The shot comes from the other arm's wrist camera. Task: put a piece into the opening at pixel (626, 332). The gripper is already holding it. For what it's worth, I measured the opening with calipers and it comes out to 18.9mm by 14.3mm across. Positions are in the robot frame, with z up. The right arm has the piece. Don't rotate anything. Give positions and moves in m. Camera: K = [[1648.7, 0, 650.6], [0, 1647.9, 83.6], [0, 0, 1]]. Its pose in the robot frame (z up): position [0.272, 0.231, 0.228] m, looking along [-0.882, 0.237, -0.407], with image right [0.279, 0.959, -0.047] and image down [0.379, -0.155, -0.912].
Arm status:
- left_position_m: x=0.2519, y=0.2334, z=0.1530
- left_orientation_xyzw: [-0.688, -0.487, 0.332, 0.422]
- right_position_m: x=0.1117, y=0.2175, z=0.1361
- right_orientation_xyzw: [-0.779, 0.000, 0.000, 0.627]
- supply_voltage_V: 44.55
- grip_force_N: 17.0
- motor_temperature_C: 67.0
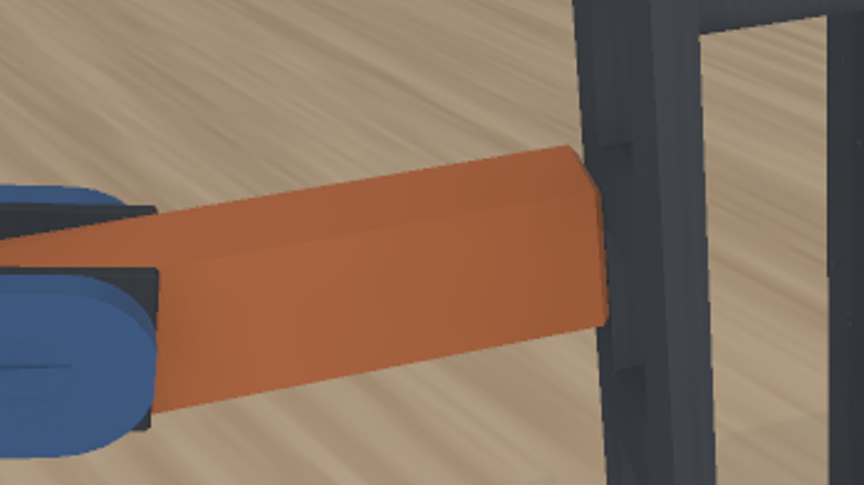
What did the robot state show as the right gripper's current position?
x=0.1117, y=0.2175, z=0.1361
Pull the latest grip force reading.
17.0 N
